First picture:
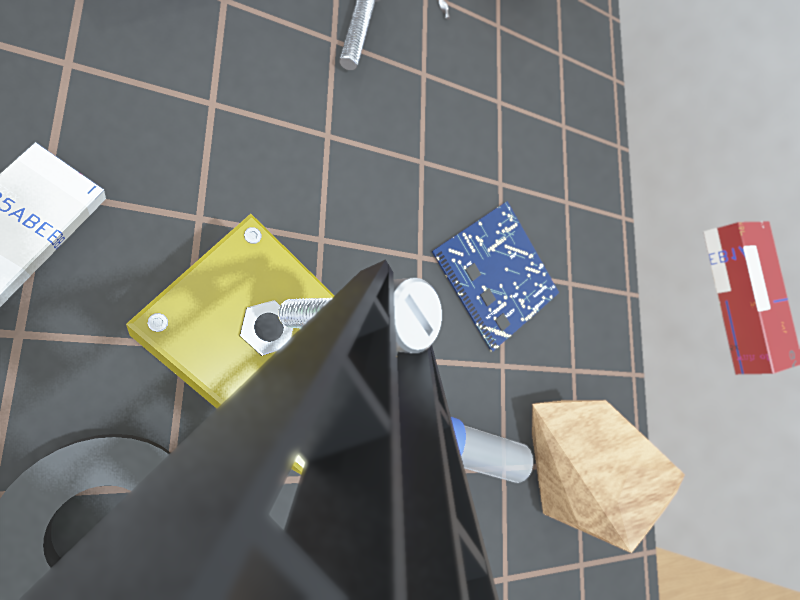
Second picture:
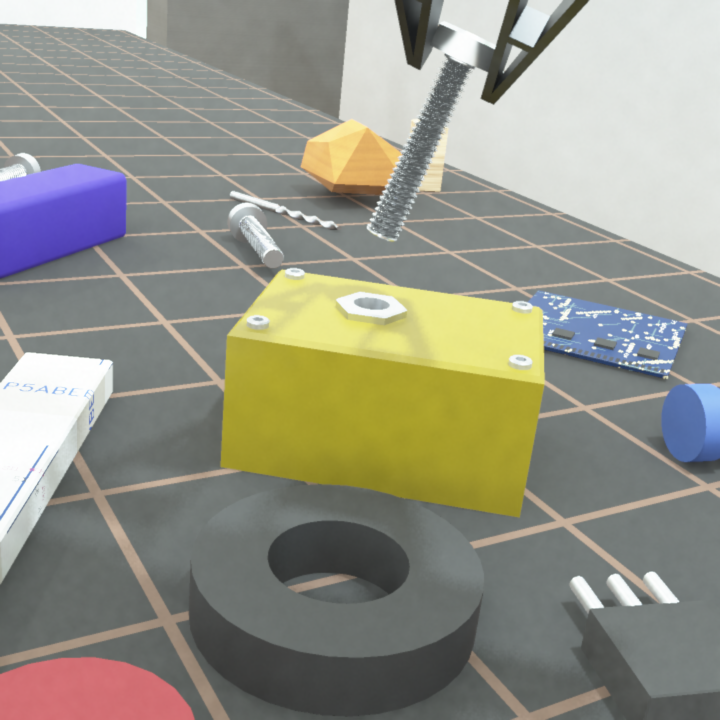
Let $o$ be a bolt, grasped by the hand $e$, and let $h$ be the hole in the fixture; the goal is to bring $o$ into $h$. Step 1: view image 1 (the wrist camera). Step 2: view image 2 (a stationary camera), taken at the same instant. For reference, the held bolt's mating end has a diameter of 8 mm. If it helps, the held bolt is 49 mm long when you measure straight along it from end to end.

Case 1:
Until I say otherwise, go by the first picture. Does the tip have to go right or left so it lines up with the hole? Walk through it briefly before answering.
Tip at [290, 313], hole at [269, 327]
Gap along the axis ≈ 16.3 mm
Pushed straight in, it lands at [276, 320]
Its miss has a component of 6.7 px right
Scale that way ≈ 3.33 px/mm
Offset = 6.7 / 3.33 = 2.0 mm
So: Left
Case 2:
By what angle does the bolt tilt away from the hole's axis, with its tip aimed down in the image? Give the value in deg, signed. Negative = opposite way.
-7
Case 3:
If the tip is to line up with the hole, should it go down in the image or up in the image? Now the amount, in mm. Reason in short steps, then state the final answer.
Tip at [290, 313], hole at [269, 327]
Gap along the axis ≈ 16.3 mm
Pushed straight in, it lands at [276, 320]
Its miss has a component of 7.0 px up in the image
Scale that way ≈ 3.28 px/mm
Offset = 7.0 / 3.28 = 2.1 mm
So: 2.1 mm down
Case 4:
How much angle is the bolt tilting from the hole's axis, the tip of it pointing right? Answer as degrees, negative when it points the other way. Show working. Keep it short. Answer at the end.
Tip at [290, 313]
30 mm back along its center line: [359, 314]
If it were straight, that would be at [325, 295]
The difference has a component of 36.7 px right
At about 4.2 px/mm, that's 36.7 / 4.2 = 8.7 mm
Its tail end leans asin(8.7 / 30) = 17° that way, so its tip points left
So: -17
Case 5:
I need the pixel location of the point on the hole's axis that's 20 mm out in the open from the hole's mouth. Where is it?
[285, 318]
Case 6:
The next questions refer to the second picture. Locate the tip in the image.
[381, 234]
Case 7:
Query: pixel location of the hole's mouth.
[371, 303]
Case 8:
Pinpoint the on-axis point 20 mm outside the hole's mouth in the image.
[380, 222]
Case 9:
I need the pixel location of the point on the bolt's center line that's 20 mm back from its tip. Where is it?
[416, 156]
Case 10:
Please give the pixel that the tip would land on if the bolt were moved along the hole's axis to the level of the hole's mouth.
[374, 299]
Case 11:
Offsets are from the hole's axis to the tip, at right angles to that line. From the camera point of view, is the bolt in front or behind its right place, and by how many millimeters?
Behind, 2.9 mm
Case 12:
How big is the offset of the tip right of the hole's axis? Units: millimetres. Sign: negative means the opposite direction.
+0.5
